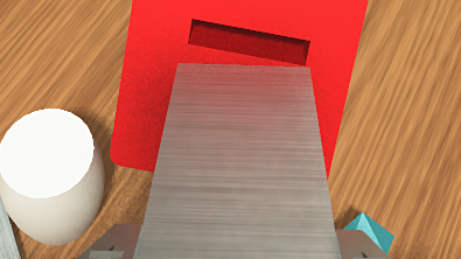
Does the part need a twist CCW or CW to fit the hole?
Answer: It needs an 8° twist CW.
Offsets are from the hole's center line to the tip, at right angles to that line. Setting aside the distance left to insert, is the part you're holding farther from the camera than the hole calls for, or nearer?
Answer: Farther
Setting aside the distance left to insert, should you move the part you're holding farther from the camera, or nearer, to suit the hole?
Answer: Nearer
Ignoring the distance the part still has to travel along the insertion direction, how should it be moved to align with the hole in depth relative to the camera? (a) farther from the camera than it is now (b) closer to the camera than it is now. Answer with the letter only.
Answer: b
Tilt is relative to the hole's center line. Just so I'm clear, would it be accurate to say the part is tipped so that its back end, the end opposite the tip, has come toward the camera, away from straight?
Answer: No
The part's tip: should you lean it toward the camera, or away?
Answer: away
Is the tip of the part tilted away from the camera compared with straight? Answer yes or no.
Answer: no
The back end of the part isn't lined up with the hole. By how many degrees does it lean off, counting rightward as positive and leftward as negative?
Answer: +3°
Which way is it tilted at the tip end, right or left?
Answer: left
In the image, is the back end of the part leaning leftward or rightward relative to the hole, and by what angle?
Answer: Rightward, 3°
